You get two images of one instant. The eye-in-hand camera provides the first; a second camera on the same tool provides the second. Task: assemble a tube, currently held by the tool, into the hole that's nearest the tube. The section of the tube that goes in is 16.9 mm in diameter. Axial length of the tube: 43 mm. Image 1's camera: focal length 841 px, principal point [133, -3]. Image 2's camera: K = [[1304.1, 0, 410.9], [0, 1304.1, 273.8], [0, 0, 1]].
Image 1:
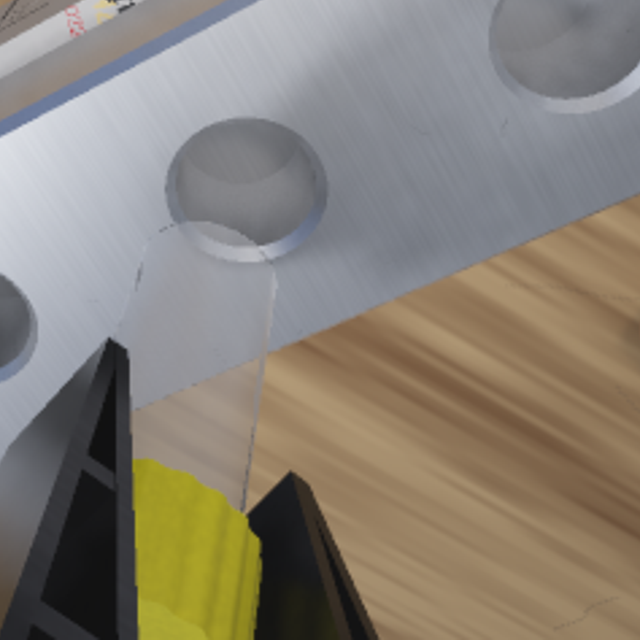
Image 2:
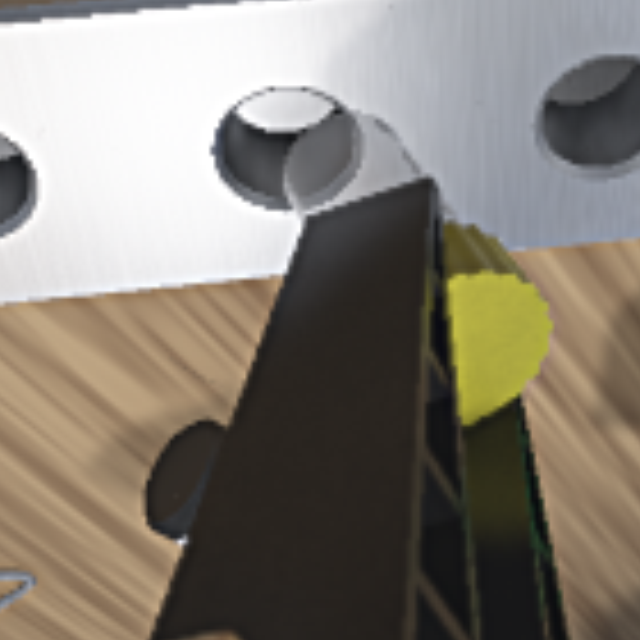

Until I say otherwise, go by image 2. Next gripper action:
Tilt the tube's rear end 14° to the left and 5° further from the camera, pivoting on its leading end. Move the tube 7.1 mm to the left and 2.9 mm further from the camera. Then push it straight in.
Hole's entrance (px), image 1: [245, 191]
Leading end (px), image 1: [208, 268]
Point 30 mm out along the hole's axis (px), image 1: [261, 345]
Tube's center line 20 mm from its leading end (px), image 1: [175, 408]
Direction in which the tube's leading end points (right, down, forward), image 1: [0.25, -0.46, 0.85]
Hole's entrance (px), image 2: [287, 150]
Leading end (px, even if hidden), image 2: [341, 166]
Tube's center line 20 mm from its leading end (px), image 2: [391, 243]
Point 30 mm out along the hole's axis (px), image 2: [296, 289]
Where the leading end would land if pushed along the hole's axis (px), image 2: [337, 129]
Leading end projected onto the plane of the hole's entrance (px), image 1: [208, 230]
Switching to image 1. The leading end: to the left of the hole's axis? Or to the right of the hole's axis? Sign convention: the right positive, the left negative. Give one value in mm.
-5.3
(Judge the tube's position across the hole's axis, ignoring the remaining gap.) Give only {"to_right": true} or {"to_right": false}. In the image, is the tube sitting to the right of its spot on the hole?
{"to_right": false}
